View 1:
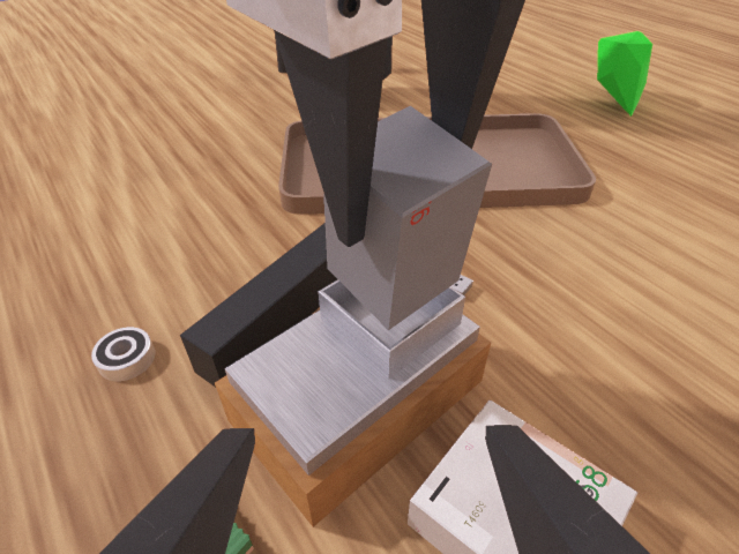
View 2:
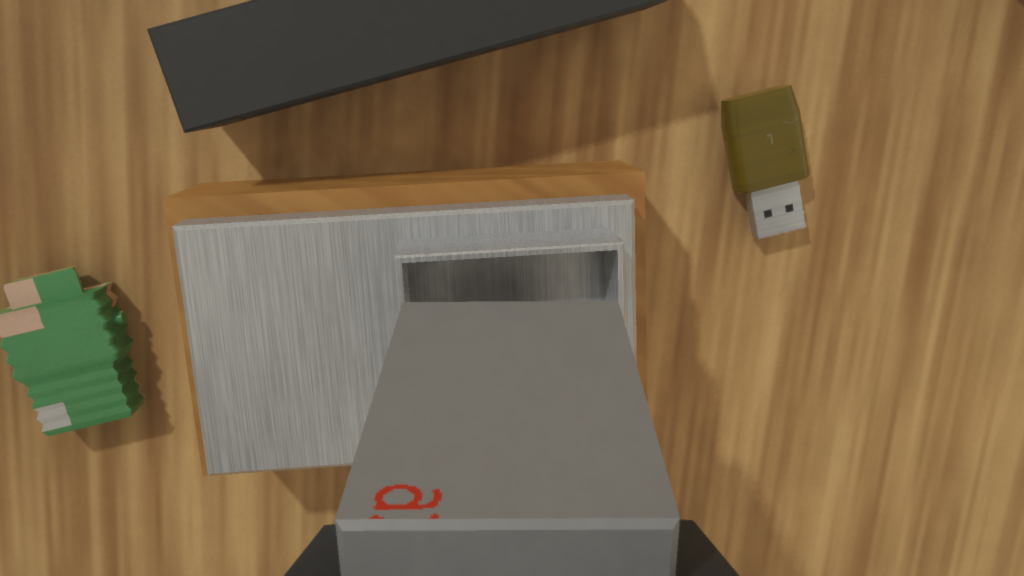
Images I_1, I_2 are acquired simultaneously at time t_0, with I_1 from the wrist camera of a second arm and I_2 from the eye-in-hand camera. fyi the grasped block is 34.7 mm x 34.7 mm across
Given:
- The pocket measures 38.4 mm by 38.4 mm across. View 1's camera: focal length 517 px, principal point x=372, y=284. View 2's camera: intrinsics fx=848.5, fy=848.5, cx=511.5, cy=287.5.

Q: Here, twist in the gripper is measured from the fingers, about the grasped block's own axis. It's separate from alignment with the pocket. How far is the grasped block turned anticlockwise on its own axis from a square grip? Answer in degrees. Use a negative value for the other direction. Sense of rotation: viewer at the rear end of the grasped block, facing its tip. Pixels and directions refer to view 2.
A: 0
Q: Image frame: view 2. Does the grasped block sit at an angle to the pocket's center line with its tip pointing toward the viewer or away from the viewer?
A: toward
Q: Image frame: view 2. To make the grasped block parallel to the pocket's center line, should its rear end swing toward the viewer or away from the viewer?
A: toward
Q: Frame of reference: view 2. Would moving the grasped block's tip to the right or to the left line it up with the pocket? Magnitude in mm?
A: 2.0 mm right
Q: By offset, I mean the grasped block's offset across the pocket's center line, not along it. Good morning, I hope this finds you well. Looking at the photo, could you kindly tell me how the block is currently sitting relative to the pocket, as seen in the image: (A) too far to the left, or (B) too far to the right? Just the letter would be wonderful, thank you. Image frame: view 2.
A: A
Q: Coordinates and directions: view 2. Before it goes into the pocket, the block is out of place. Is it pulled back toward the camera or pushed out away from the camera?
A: Pushed out
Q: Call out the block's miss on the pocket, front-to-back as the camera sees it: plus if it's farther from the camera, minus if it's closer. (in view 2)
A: +1.7 mm
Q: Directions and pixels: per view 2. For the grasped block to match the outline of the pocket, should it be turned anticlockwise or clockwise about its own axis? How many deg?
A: 2 deg anticlockwise
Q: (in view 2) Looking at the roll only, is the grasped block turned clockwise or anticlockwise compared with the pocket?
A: clockwise
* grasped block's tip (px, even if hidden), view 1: x=392, y=275
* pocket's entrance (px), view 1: x=391, y=293
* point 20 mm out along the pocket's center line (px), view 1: x=392, y=254
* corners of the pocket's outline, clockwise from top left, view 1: x=322, y=291, x=392, y=249, x=461, y=295, x=389, y=347
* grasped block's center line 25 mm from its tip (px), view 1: x=398, y=230
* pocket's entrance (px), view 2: x=515, y=359
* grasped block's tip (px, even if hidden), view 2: x=511, y=393
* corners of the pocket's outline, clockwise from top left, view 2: x=401, y=263, x=617, y=249, x=621, y=449, x=417, y=464
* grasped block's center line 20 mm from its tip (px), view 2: x=510, y=460
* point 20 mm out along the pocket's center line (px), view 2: x=525, y=398
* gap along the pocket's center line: 11.9 mm
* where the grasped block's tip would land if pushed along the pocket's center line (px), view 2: x=506, y=370
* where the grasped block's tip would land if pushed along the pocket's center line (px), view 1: x=391, y=298
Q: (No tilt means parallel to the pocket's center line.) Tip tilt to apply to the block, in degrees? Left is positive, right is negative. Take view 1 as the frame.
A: -3°
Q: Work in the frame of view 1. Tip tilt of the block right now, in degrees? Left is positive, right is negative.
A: +3°
